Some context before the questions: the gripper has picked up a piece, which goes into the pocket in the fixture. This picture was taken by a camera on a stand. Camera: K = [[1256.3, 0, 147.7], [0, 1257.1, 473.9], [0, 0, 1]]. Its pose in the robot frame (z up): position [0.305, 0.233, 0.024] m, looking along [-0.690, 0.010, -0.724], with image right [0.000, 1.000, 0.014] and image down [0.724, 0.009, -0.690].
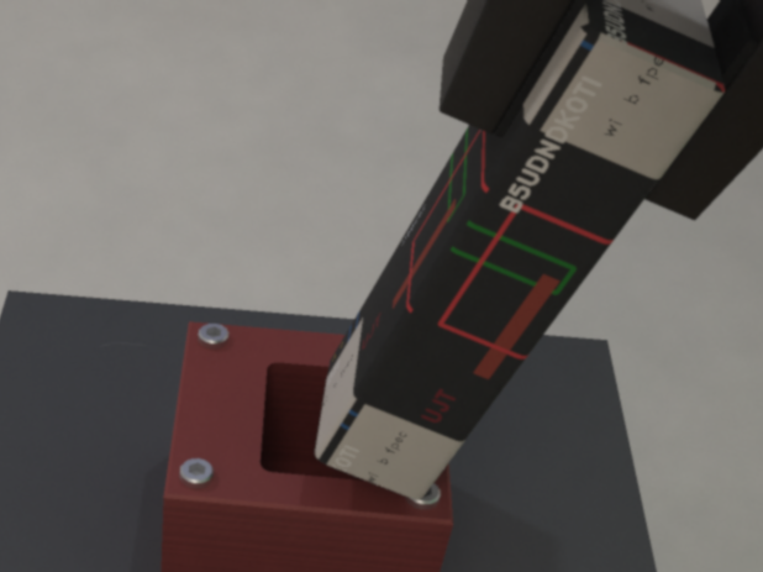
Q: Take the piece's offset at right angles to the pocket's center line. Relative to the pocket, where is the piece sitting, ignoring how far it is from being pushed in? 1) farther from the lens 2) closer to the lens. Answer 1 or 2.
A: 2
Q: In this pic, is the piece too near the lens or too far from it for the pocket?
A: Too near
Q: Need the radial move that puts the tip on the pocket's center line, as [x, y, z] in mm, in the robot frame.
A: [-7.5, -8.5, 0.0]
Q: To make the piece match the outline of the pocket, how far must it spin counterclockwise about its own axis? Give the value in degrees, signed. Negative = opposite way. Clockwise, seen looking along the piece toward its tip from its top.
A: 5.5
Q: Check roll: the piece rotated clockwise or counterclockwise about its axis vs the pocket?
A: clockwise
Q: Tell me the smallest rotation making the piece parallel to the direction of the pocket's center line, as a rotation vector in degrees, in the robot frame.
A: [17, -1, 0]
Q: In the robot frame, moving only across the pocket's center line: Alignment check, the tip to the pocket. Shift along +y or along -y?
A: -y
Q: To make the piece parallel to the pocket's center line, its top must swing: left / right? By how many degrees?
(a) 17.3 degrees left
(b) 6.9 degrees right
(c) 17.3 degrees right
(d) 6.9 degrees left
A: a
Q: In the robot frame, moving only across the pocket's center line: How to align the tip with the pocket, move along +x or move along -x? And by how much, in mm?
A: -x, 7.5 mm
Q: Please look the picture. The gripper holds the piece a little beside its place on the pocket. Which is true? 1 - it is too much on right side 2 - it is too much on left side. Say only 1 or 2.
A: 1
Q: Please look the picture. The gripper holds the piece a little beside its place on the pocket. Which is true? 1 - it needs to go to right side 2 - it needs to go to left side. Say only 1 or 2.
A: 2
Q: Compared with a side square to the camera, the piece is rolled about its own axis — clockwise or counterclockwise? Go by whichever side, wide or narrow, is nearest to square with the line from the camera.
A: counterclockwise
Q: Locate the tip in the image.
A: [373, 428]
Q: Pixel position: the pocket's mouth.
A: [320, 418]
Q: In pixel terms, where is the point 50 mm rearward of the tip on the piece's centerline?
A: [513, 216]
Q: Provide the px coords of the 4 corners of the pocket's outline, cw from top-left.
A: [267, 361], [376, 370], [378, 482], [259, 471]
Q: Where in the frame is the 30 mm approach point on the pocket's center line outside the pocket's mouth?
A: [339, 294]
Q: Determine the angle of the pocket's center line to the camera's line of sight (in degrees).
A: 46.8 degrees
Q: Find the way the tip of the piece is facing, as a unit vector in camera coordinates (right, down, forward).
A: [-0.31, 0.64, 0.70]
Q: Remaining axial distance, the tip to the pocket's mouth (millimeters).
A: 4.9 mm
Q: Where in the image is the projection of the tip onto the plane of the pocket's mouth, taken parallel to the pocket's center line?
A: [369, 446]
